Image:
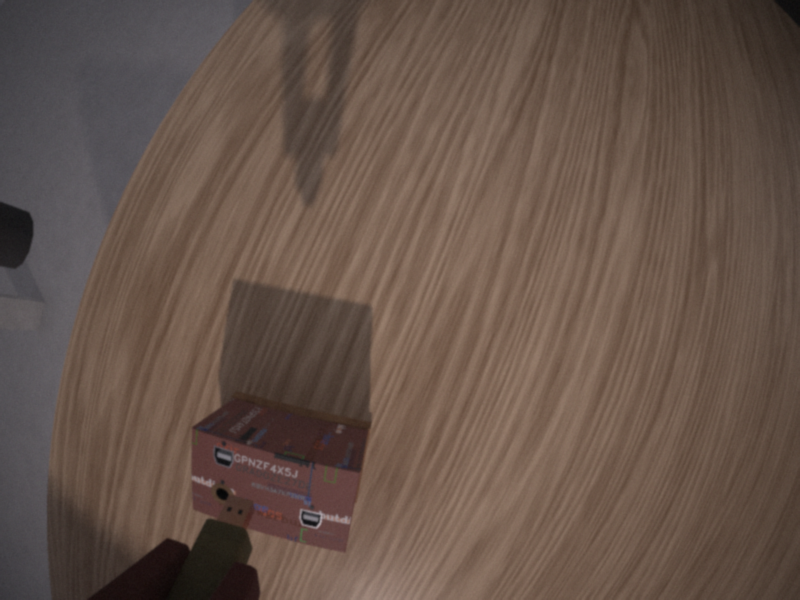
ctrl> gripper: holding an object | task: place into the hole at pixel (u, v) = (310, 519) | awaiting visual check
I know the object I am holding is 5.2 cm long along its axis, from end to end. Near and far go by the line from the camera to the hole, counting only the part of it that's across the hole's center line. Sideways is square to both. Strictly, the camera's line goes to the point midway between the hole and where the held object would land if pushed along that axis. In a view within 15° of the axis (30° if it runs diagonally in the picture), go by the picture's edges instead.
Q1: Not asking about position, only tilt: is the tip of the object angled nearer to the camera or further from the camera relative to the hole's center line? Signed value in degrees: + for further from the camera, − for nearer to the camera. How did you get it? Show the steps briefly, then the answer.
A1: If it were straight, the object would be seen about 41° from end-on
It's seen about 57° from end-on
Its tail end leans 57 - 41 = 16° further from the camera, so its tip points nearer to the camera
Final answer: -16

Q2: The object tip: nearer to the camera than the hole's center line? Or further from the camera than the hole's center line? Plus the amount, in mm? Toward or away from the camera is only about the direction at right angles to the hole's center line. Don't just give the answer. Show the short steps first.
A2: Tip at (243, 504), hole at (310, 519)
Gap along the axis ≈ 38.2 mm
Pushed straight in, it lands at (277, 455)
Its miss has a component of 42.5 px nearer to the camera
Scale that way ≈ 1.91 px/mm
Offset = 42.5 / 1.91 = 22.3 mm
Final answer: Nearer, 22.3 mm

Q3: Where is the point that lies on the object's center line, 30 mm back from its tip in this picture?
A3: (208, 583)

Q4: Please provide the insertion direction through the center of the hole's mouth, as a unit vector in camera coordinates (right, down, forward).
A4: [0.00, -0.03, 1.00]

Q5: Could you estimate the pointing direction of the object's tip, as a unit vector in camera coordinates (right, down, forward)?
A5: [0.04, -0.33, 0.94]

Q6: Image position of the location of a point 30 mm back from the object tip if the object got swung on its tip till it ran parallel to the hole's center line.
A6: (202, 563)

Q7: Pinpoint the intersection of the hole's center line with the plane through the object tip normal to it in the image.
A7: (288, 578)
